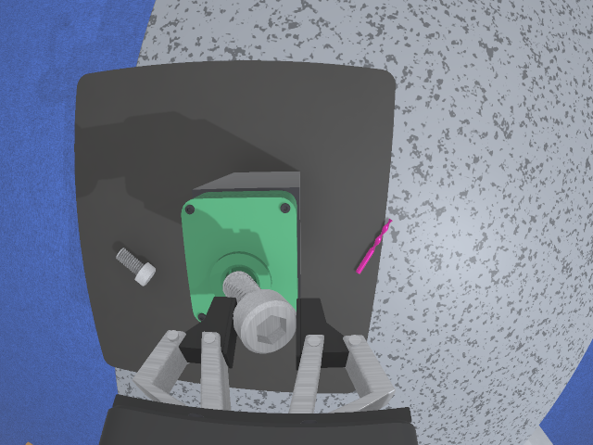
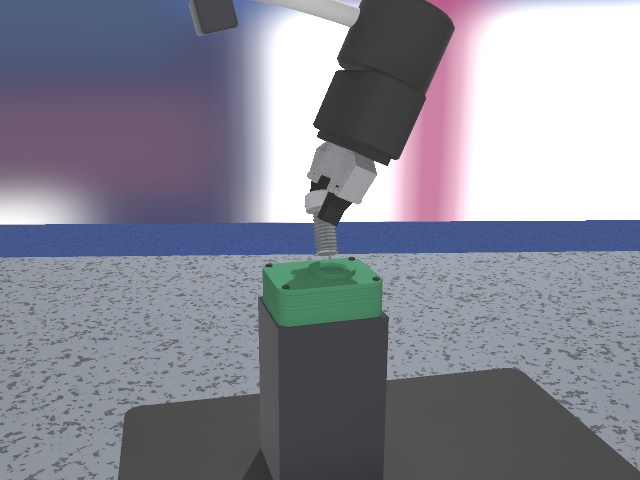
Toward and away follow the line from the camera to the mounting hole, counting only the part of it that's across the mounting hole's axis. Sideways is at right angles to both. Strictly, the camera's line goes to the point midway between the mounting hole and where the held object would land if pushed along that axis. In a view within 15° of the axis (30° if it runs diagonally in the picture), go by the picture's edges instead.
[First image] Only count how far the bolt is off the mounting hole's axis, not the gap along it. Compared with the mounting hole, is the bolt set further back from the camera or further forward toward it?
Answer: Further forward
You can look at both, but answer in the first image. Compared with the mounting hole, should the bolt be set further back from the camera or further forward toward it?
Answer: Further back
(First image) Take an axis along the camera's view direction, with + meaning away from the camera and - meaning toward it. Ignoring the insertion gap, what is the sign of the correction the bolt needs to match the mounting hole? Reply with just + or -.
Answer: +
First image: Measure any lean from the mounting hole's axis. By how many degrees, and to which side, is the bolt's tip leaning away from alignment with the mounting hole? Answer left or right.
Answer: 26 degrees, left
